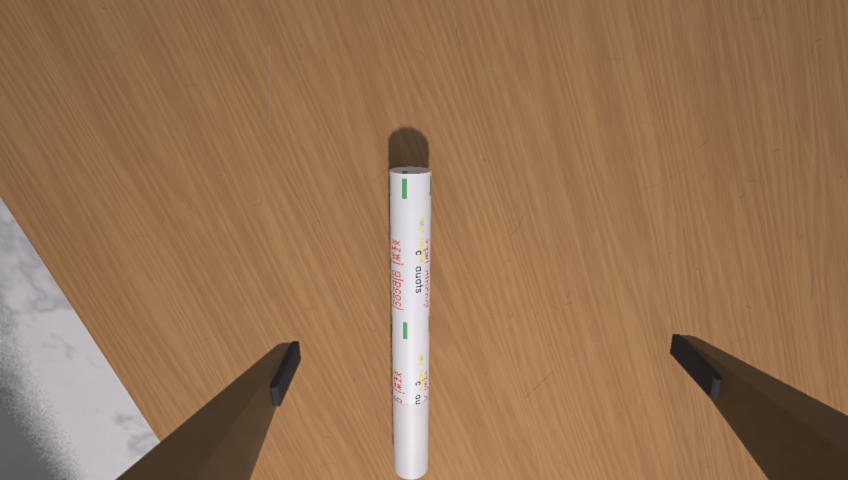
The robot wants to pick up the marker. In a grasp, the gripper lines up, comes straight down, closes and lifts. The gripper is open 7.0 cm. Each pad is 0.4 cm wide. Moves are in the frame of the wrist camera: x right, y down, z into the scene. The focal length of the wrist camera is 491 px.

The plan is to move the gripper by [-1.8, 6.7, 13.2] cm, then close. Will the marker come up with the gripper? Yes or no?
Yes

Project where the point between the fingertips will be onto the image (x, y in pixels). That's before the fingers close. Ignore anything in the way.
[410, 430]

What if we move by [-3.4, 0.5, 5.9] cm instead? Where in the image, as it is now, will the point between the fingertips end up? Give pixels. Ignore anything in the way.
[351, 322]

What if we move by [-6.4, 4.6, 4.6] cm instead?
[237, 472]

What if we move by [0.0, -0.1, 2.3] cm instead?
[471, 320]

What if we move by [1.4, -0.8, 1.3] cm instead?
[540, 296]

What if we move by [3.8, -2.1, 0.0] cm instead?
[683, 235]

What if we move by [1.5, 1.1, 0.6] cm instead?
[553, 393]

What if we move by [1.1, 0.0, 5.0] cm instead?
[500, 309]
